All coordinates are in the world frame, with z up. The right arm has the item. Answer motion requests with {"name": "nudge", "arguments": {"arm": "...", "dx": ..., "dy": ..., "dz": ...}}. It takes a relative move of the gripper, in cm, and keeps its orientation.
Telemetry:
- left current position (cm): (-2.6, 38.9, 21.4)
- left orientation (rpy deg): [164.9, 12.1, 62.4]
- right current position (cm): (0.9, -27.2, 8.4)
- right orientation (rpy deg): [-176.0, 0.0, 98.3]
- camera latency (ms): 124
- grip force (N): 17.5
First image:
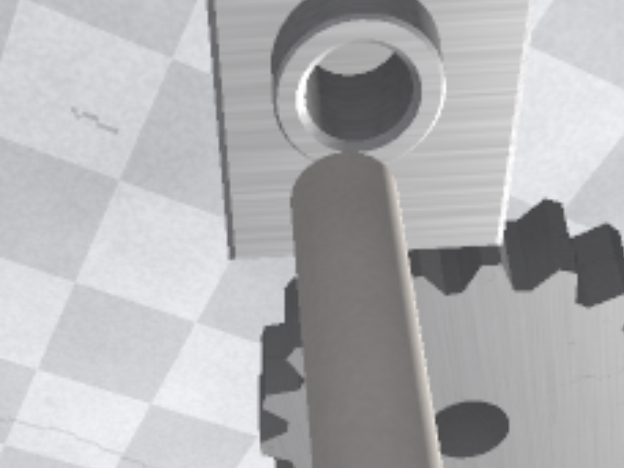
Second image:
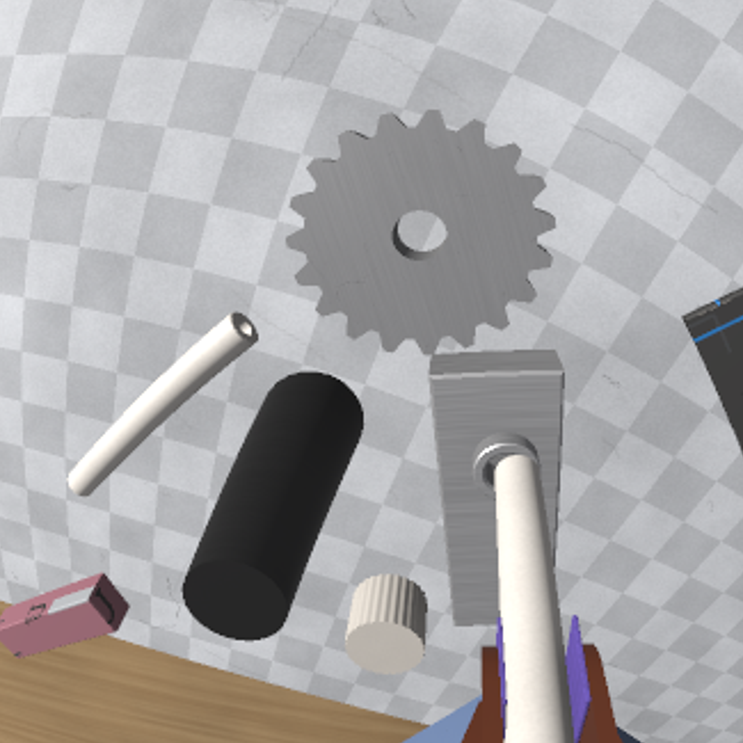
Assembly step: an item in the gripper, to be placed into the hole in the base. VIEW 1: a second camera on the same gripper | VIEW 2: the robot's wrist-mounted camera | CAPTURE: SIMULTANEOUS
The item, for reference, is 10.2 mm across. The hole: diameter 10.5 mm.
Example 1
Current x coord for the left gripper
-2.6
